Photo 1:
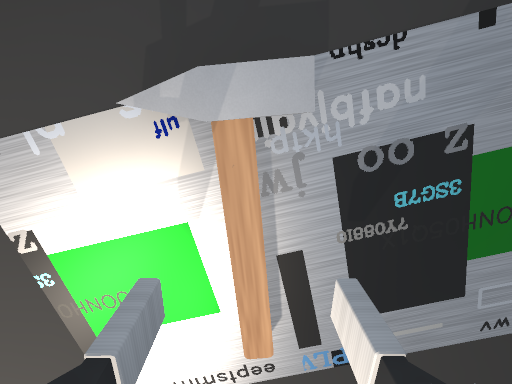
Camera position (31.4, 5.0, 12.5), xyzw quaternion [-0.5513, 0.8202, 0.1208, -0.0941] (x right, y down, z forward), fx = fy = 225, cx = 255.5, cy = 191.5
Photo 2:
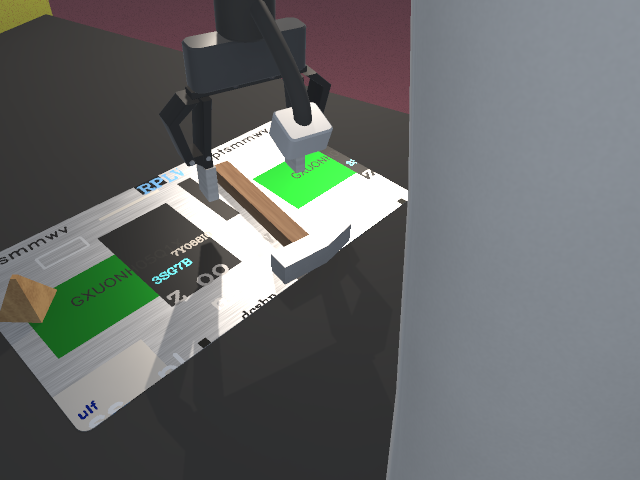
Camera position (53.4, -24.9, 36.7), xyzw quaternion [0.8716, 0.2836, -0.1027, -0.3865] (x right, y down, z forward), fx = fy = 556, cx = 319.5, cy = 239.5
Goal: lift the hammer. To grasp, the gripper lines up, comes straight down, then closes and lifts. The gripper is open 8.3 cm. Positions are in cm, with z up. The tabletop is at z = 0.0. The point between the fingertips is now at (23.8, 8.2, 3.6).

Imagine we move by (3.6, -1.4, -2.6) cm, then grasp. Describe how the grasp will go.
It's held firmly, and lifts cleanly.

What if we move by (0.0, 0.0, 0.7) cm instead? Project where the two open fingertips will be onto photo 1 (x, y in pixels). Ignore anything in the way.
(157, 309) and (337, 309)

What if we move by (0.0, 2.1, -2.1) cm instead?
(145, 282) and (287, 282)

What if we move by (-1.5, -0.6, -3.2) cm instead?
(201, 276) and (330, 276)

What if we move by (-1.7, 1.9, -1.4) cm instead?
(157, 311) and (301, 311)

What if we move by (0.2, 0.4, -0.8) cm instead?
(160, 285) and (318, 285)

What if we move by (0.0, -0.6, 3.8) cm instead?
(136, 381) and (391, 378)
